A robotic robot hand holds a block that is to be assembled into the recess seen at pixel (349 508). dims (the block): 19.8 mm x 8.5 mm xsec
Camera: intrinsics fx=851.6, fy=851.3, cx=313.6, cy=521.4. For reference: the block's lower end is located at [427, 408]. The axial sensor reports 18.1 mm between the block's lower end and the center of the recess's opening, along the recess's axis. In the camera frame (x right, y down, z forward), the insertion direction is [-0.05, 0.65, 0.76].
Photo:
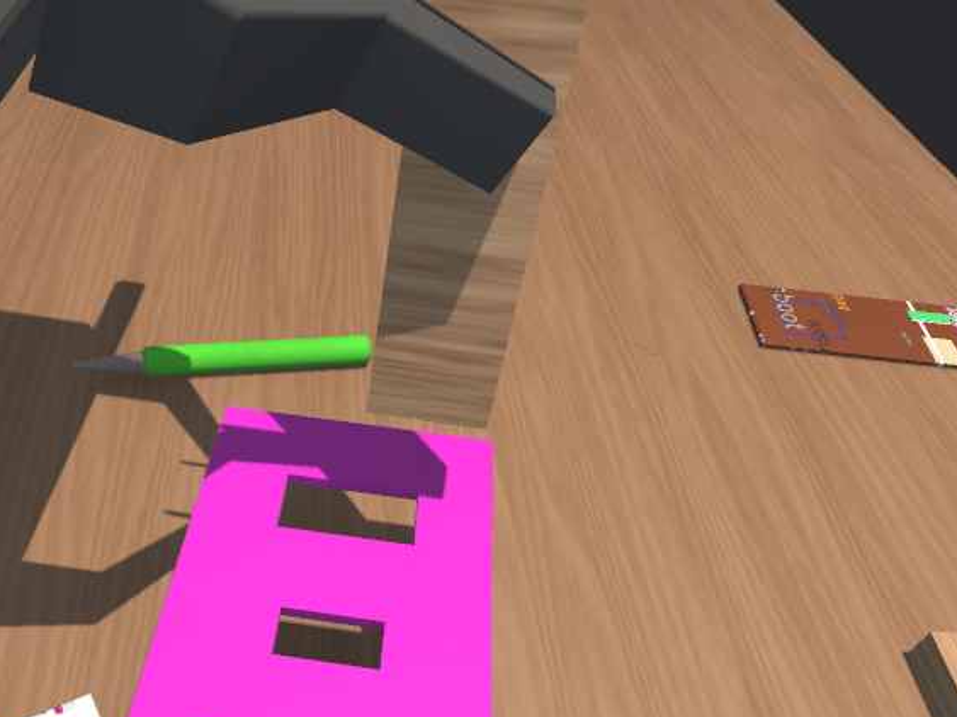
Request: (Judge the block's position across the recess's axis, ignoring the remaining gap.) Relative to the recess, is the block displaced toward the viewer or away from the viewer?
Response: Away from the viewer
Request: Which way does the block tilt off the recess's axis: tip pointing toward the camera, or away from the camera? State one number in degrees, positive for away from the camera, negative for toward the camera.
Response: -11
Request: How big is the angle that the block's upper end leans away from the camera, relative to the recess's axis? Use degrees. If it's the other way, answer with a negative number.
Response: +11
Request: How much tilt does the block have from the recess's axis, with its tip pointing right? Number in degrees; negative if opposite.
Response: 0
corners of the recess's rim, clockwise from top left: [287, 474], [418, 491], [414, 545], [276, 526]
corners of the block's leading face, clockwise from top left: [370, 387], [485, 404], [486, 430], [366, 412]
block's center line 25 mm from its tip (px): [454, 263]
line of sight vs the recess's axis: 42 degrees
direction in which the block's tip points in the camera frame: [-0.08, 0.78, 0.62]
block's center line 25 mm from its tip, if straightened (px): [452, 278]
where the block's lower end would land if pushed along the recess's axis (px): [412, 482]
